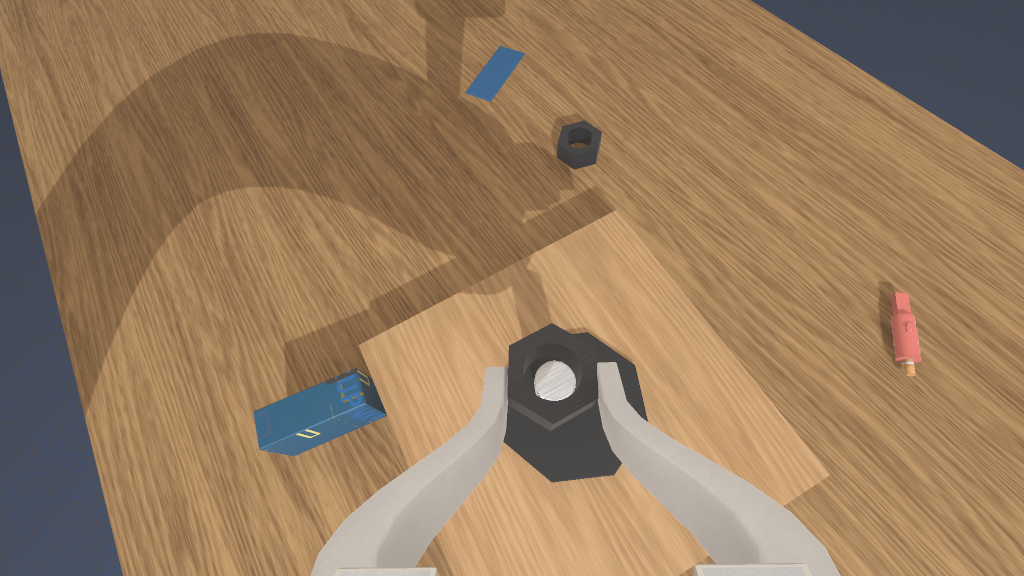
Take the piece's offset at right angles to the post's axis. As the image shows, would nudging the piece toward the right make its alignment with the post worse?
No

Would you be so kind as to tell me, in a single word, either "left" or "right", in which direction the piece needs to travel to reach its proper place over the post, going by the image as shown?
right

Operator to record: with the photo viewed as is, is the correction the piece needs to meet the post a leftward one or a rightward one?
Rightward

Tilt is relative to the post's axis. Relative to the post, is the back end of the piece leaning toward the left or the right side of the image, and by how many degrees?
Toward the right side, 4.4 degrees

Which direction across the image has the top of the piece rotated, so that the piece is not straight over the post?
Right

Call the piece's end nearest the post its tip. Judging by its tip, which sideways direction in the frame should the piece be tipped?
Right

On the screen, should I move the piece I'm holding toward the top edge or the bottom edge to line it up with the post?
top

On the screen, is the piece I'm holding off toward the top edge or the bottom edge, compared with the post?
bottom

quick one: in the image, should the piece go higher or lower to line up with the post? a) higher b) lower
a
